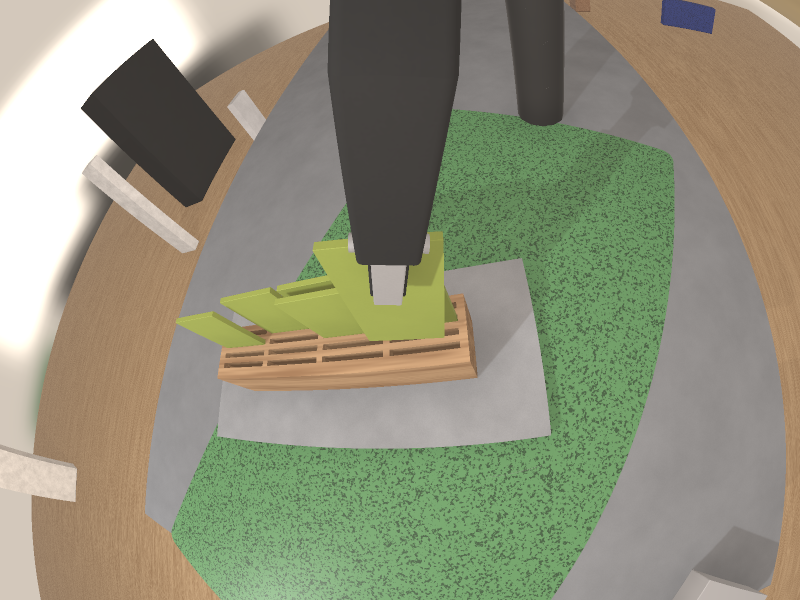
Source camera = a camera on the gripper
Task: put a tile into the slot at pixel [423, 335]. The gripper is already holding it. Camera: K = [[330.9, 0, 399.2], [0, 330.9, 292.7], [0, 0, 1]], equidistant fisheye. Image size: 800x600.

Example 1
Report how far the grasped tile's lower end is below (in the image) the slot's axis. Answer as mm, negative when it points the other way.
4
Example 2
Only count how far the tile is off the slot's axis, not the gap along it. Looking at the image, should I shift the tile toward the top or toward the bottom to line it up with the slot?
Shift it toward the top of the image.
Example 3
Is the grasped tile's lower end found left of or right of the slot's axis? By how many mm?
left, 7 mm
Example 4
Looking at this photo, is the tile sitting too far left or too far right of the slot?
It's sitting too far left.
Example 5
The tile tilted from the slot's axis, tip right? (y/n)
no
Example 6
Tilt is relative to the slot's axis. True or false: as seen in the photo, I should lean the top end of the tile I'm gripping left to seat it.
True
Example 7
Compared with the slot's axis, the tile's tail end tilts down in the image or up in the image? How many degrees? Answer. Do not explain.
0.0 deg
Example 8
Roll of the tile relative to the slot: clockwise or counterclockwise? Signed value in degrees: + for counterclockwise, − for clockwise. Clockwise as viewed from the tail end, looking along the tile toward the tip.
-0.8
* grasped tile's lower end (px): (406, 336)
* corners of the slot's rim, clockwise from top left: (389, 336), (458, 327), (459, 334), (389, 343)
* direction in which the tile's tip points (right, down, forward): [0.12, 0.45, 0.89]
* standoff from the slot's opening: 14 mm
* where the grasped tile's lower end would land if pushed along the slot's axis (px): (412, 343)
